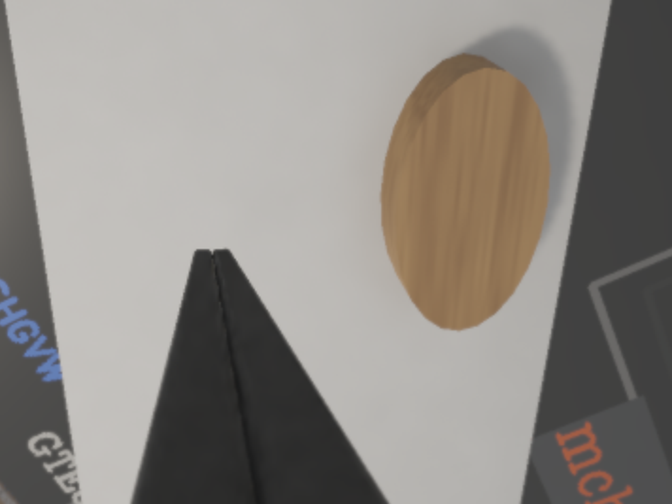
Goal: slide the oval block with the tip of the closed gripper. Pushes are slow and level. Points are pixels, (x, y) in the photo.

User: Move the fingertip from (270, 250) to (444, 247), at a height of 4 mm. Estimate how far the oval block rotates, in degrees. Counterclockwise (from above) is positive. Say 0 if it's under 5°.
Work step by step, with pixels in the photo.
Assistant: In the photo, it goes mostly right.
The center of mass is at (461, 198). Projected to the push's height, it's at (456, 192).
The push's line passes below the center of mass.
Pushing right, below the center of mass, turns it counterclockwise.
Answer: 25
